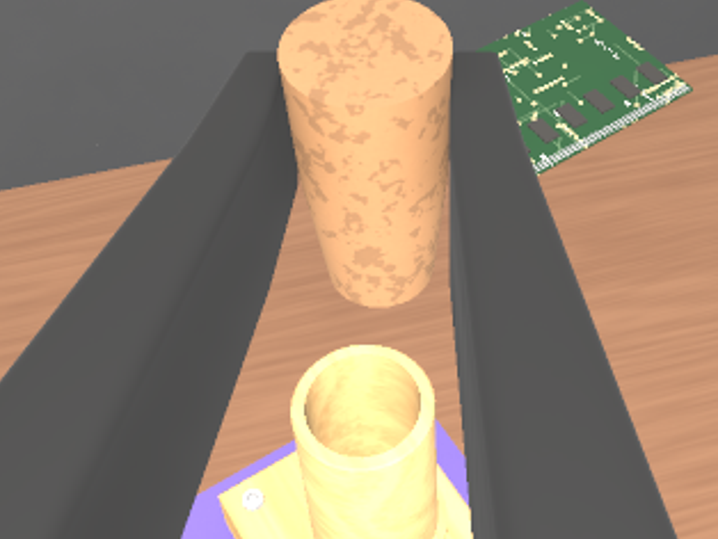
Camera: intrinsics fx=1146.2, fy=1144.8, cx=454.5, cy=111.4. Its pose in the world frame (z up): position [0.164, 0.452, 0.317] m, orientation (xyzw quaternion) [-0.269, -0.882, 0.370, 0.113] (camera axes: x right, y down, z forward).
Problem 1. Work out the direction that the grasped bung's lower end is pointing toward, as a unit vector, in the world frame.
[0.00, 0.00, -1.00]
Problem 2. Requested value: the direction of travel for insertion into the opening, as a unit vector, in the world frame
[0.00, 0.00, -1.00]
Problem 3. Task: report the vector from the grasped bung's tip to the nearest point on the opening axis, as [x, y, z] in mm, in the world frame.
[2.4, -6.2, 0.0]
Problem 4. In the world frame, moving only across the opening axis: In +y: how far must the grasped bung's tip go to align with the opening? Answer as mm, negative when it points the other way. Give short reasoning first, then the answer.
Move right ≈ -4.9 mm, along [-0.89, 0.45, 0.00]
Move away from the camera ≈ 4.5 mm, along [-0.45, -0.89, 0.00]
y: -4.9 × 0.45 + 4.5 × -0.89 = -6.2 mm
Answer: -6.2
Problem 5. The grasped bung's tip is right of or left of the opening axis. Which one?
Right
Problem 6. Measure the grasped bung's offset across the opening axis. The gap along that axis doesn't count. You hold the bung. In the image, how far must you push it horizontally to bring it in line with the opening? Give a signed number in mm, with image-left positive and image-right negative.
+4.9 mm
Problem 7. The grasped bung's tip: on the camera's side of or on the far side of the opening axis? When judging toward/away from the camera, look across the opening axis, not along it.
Camera's side
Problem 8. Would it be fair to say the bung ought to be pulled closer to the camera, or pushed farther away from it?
pushed
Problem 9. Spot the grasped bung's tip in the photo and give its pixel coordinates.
(381, 264)
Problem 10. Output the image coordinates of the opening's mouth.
(362, 404)
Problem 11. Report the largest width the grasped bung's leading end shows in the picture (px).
105 px
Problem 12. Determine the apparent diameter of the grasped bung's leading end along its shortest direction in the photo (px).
83 px
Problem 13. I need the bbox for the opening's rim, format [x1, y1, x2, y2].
[304, 354, 421, 457]
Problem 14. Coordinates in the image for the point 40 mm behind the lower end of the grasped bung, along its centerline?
(366, 60)
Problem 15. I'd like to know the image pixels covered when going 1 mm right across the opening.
5.7
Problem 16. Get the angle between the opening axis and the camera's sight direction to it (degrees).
32°
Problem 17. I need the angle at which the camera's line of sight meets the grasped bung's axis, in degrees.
38°
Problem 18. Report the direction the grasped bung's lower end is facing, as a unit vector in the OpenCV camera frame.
[0.00, 0.71, 0.70]
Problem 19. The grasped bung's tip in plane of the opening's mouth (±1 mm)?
No
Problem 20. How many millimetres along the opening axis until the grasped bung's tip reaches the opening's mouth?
44.5 mm
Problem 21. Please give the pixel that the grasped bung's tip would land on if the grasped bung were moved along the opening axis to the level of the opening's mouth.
(392, 423)
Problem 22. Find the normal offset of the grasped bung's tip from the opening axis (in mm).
6.6 mm
